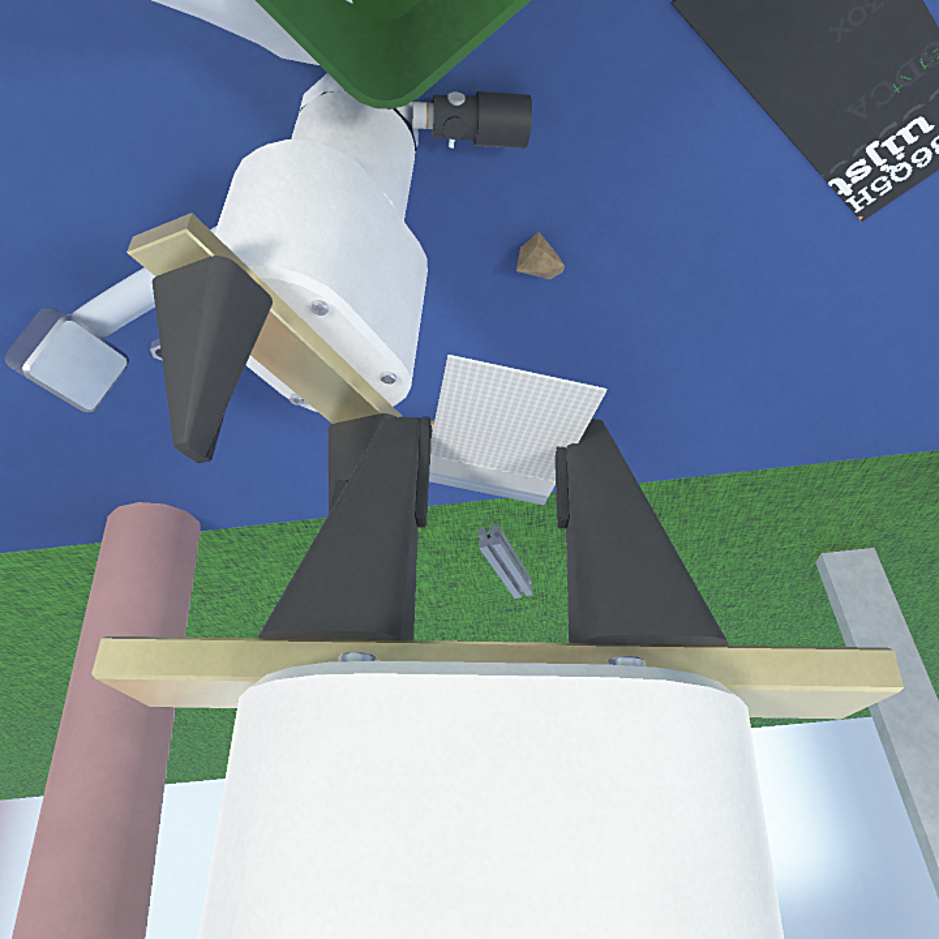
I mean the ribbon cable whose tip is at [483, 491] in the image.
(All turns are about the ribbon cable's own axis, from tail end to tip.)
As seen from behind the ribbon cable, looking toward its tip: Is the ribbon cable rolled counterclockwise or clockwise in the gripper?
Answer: Clockwise

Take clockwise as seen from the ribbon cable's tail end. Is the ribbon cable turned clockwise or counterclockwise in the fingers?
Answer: Clockwise

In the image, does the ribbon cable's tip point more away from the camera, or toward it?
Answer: Away
